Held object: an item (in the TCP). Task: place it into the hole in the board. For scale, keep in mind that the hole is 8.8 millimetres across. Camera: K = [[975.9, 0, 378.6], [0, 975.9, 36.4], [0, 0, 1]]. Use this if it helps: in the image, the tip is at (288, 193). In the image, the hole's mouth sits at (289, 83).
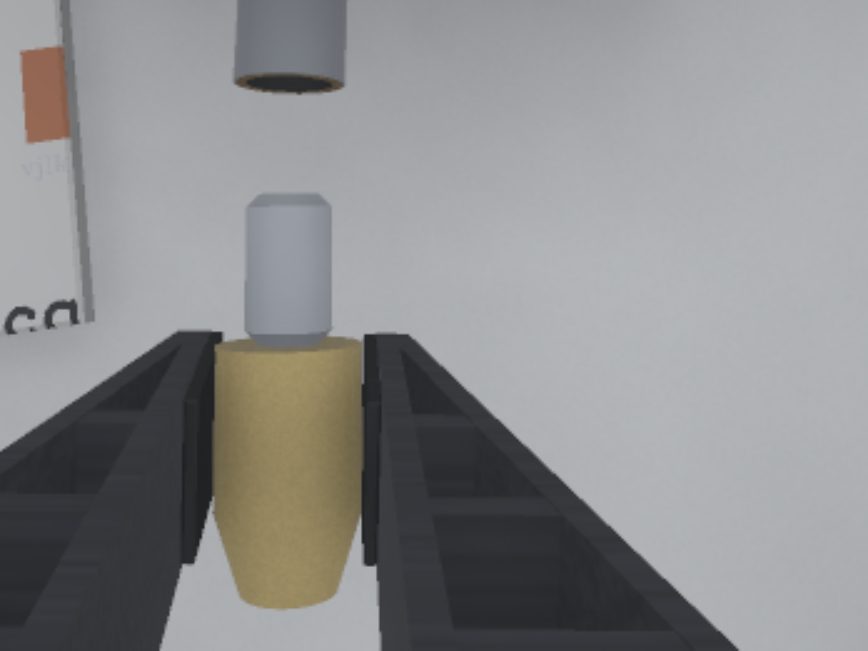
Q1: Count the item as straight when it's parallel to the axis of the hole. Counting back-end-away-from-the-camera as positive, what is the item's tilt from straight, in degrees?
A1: 3 degrees
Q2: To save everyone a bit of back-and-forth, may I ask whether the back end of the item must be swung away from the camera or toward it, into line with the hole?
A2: Toward
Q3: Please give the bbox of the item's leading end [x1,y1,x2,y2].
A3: [258, 192, 318, 195]
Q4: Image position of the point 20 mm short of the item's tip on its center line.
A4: (288, 410)
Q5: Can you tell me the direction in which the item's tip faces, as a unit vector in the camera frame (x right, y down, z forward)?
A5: [-0.02, -0.98, 0.19]
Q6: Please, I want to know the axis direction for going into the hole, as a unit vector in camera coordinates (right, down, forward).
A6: [0.02, -0.97, 0.24]
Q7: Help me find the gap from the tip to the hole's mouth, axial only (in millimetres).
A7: 11
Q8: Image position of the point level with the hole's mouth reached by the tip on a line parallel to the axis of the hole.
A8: (292, 82)
